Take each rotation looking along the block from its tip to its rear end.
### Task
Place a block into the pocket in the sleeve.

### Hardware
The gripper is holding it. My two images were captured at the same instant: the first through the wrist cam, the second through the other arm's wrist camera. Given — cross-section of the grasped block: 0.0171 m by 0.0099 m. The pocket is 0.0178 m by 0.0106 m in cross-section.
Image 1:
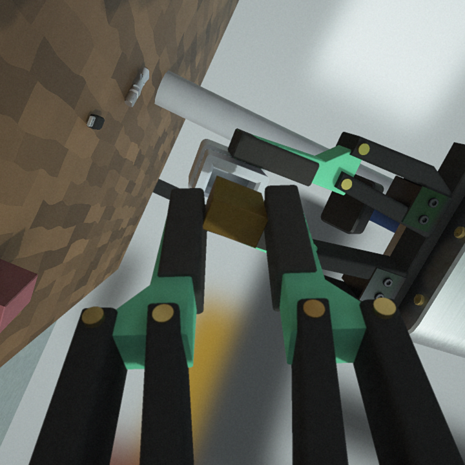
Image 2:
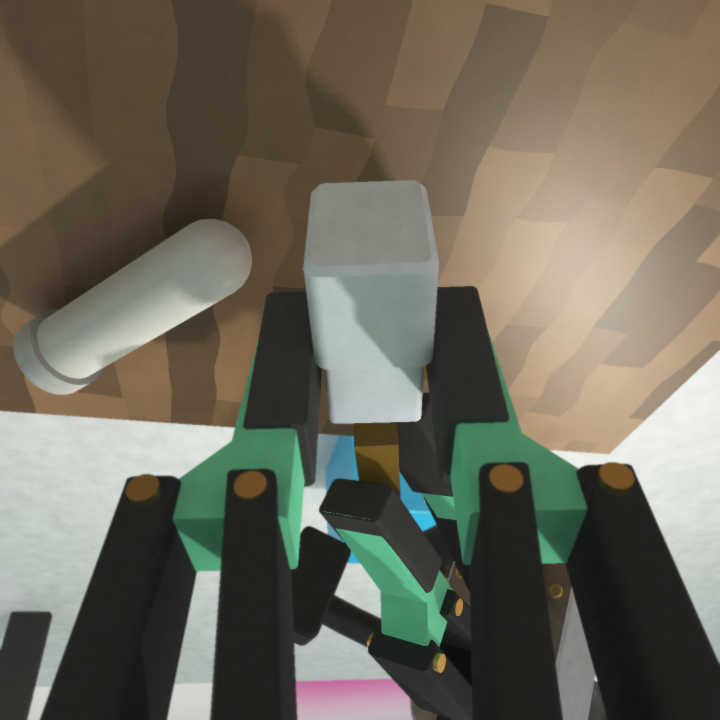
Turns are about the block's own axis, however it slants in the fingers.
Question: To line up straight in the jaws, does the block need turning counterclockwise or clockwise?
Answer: Clockwise

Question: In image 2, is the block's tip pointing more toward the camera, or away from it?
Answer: Toward

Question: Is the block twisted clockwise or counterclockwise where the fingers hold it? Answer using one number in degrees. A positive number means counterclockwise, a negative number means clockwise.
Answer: 24
